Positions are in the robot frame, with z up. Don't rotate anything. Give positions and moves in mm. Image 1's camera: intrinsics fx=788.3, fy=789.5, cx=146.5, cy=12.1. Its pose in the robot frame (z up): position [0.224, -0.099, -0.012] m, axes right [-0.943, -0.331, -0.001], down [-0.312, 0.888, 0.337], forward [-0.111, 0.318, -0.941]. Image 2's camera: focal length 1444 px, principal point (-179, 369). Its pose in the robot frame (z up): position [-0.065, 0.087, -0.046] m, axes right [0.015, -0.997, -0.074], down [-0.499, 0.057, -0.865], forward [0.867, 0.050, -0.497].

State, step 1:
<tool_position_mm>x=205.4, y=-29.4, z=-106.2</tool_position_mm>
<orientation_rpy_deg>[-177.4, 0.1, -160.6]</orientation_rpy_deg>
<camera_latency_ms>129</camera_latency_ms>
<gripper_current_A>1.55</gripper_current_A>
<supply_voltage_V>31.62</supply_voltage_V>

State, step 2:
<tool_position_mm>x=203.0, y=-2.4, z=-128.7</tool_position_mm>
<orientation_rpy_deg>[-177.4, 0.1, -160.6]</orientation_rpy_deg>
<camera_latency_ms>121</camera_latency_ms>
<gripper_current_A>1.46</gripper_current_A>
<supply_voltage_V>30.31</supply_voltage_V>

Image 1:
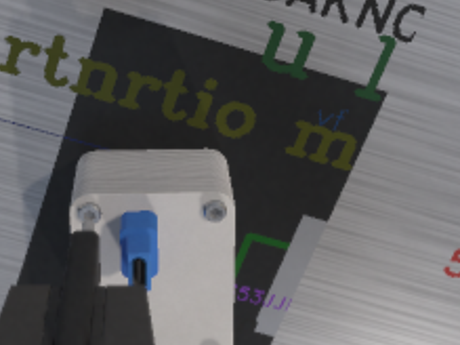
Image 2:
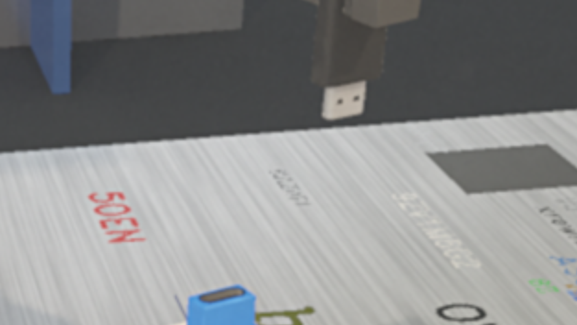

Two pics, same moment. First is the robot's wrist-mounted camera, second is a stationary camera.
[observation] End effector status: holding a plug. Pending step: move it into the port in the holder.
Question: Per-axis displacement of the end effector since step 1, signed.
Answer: x=-2.4, y=27.0, z=-22.5
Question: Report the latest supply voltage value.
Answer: 30.31 V
